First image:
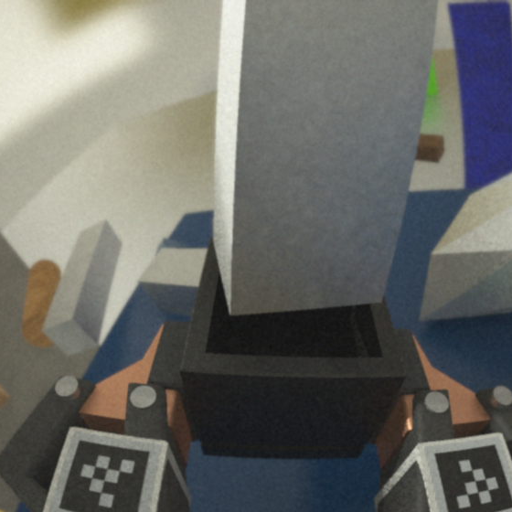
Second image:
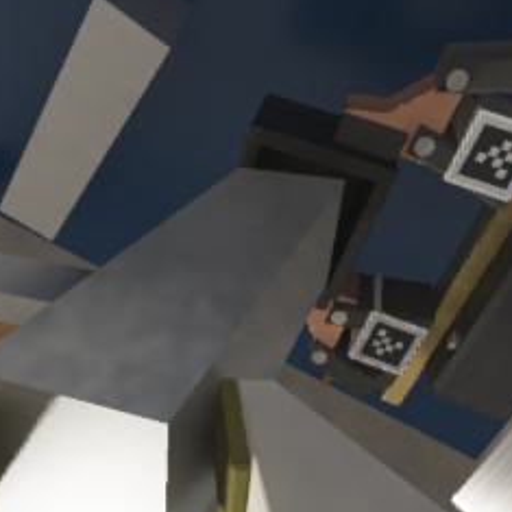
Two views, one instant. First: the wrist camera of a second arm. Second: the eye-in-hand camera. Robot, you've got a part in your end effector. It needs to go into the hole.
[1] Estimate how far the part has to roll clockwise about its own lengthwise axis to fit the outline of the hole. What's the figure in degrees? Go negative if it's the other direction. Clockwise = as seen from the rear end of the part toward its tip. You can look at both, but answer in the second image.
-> 13.5

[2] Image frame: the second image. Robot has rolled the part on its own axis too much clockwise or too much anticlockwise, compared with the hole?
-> anticlockwise

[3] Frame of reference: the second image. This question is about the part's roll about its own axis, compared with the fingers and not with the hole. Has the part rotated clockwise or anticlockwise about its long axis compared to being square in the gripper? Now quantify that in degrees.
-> clockwise, 1.2 degrees

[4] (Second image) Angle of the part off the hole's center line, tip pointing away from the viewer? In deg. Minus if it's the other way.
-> 3.2

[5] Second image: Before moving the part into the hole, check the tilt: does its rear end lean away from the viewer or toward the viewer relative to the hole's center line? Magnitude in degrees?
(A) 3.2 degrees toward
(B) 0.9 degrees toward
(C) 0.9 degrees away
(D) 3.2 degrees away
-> A

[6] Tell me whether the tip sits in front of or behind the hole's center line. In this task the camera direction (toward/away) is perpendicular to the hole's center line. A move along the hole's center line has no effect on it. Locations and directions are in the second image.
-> behind

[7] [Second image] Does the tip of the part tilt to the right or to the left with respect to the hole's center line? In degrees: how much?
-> right, 9.4 degrees
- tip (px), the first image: x=289, y=268
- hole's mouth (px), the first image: x=293, y=294
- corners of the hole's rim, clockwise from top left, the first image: x=224, y=245, x=356, y=251, x=382, y=357, x=205, y=353
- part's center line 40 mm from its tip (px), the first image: x=312, y=50
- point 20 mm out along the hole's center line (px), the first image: x=302, y=205
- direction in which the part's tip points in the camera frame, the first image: [-0.08, 0.86, 0.50]
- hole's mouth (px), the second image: x=296, y=219
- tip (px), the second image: x=283, y=226
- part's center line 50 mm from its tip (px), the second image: x=222, y=298
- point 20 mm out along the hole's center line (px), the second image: x=289, y=250
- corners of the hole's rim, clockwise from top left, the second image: x=260, y=144, x=376, y=182, x=328, y=286, x=225, y=252
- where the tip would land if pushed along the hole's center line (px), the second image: x=285, y=219
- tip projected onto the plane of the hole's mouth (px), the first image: x=287, y=285
